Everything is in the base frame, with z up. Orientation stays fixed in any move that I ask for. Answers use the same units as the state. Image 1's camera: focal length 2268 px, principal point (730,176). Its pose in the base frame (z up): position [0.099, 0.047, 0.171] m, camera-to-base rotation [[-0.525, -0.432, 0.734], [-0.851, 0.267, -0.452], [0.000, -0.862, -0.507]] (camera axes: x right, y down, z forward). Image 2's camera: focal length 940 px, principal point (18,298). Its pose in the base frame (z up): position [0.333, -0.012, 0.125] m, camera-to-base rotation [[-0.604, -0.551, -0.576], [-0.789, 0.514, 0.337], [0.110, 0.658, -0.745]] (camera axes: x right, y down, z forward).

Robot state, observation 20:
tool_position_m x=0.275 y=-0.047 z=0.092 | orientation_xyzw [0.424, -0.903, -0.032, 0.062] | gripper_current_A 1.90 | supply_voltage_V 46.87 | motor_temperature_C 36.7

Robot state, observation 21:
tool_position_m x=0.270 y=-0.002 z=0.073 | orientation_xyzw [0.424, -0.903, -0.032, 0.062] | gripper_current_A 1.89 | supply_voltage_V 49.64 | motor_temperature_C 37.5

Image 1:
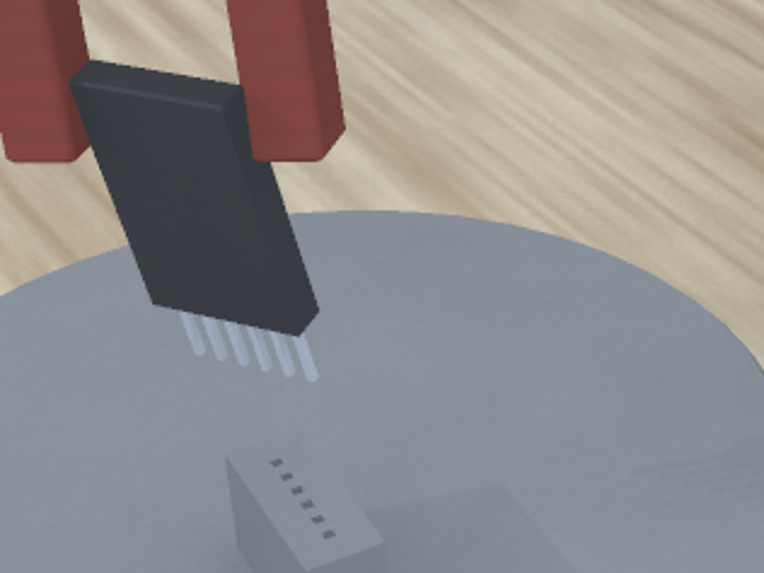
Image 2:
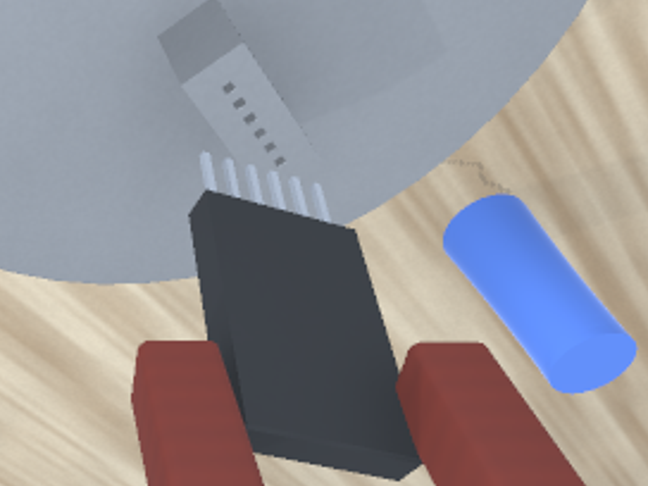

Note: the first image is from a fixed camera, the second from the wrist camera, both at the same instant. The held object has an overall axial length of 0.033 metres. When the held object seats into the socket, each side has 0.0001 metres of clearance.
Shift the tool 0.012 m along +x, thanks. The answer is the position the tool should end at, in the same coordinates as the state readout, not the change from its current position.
x=0.282 y=-0.002 z=0.073
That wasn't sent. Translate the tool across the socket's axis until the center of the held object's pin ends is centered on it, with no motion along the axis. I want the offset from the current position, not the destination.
x=-0.005 y=-0.001 z=0.000
